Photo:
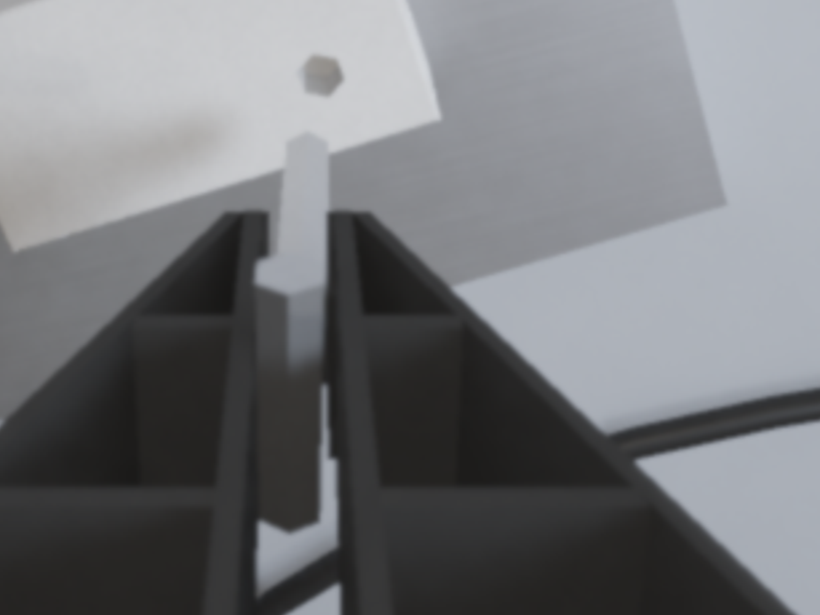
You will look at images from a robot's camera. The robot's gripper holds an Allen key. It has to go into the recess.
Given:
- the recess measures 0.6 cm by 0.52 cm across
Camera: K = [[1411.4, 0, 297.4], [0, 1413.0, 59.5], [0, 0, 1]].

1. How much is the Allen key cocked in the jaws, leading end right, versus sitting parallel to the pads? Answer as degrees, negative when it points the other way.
2

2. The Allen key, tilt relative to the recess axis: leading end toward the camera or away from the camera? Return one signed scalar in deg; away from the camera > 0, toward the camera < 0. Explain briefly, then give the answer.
If it were straight, the Allen key would be seen about 26° from end-on
It's seen about 28° from end-on
Its tail end leans 28 - 26 = 2° away from the camera, so its leading end points toward the camera
Final answer: -2

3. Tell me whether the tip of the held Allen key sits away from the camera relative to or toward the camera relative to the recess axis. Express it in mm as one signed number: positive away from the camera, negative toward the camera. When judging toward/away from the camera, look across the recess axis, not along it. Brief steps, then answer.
Leading end at (307, 151), recess at (320, 75)
Gap along the axis ≈ 14.6 mm
Pushed straight in, it lands at (307, 98)
Its miss has a component of 22.4 px away from the camera
Scale that way ≈ 7.68 px/mm
Offset = 22.4 / 7.68 = 2.9 mm
Final answer: 2.9

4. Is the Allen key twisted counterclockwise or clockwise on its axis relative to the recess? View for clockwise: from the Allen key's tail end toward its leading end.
Clockwise

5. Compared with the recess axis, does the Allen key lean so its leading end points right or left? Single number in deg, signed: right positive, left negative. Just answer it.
2

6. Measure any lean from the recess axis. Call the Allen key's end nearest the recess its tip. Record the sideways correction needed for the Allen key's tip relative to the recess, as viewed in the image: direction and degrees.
Left, 2°

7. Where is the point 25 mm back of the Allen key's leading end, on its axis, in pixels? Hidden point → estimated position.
(301, 275)

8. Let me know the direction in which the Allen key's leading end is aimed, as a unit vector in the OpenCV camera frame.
[0.03, -0.41, 0.91]

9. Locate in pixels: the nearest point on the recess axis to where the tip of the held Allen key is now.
(322, 126)
